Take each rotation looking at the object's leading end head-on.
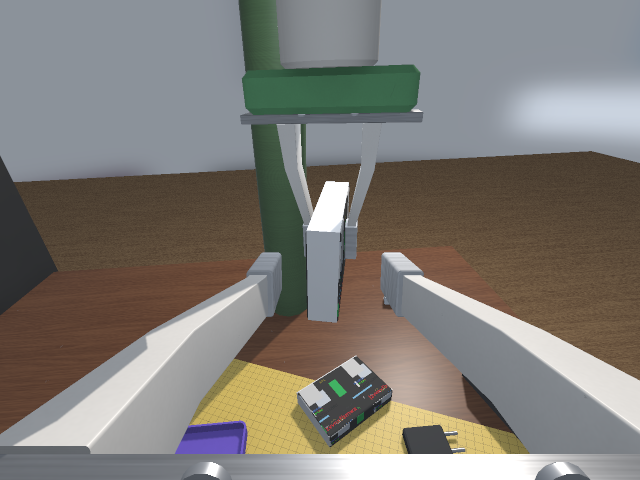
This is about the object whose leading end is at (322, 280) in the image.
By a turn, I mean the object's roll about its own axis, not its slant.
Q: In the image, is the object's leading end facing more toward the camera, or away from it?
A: Toward
